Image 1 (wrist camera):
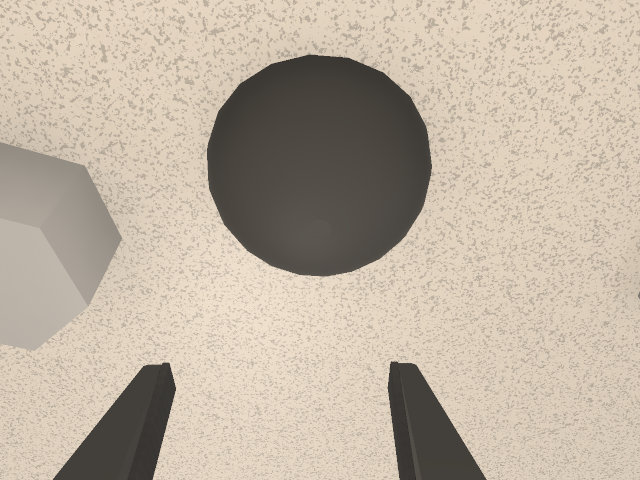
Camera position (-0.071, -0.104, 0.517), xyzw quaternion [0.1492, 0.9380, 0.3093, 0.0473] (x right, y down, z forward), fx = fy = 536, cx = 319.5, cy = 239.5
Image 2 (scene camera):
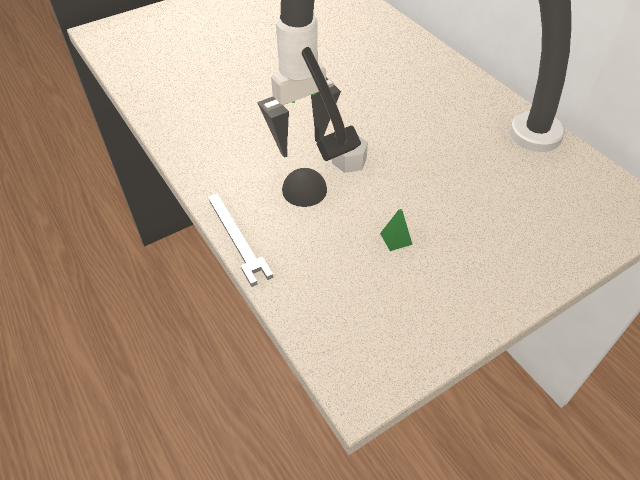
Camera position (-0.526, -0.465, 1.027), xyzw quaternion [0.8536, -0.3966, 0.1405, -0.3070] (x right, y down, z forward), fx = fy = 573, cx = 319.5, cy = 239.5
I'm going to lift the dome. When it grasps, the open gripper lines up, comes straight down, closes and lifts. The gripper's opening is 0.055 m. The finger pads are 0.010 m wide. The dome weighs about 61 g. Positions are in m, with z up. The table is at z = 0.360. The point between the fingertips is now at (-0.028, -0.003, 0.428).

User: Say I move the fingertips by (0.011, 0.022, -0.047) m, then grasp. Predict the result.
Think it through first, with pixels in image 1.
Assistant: Open fingertips: (202, 313) and (357, 312)
Their height above the table: 0.020 m
Way in: clear.
Between the pads: nothing. They close 0.012 m to the side of it.
Answer: The fingers miss it, and close on air.
